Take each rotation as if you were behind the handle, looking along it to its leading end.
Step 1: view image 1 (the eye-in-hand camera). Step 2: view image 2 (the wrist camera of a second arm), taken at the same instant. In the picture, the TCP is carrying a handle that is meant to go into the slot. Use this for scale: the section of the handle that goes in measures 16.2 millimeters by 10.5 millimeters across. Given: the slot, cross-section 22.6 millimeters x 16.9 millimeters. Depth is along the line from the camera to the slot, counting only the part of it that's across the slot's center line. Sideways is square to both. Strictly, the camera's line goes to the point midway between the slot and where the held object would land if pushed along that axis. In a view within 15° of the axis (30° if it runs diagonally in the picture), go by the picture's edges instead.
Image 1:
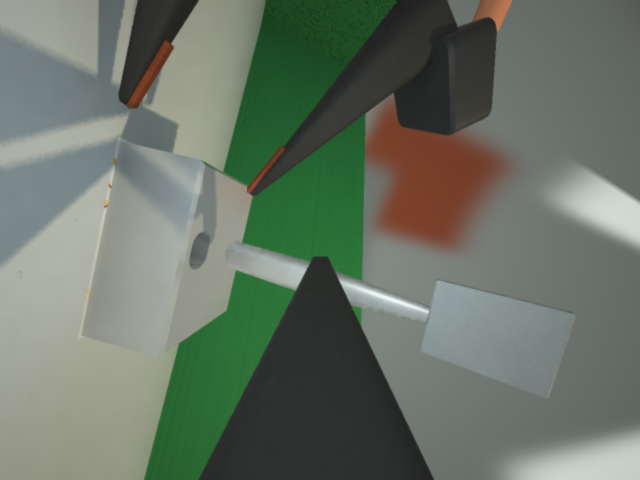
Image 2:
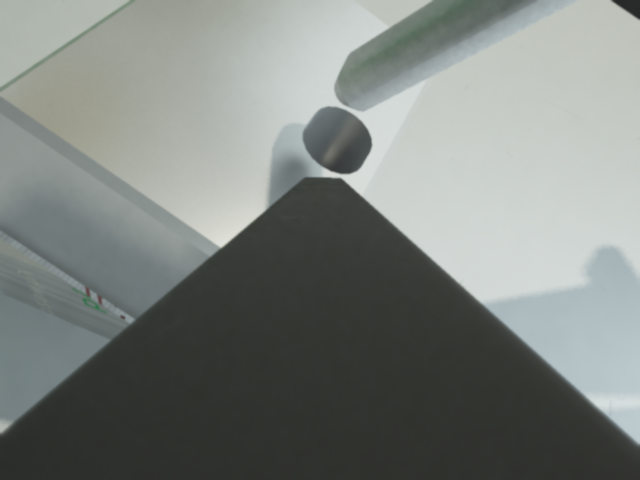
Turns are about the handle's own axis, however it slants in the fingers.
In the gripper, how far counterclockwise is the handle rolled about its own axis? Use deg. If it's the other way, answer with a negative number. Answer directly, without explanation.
-17.5
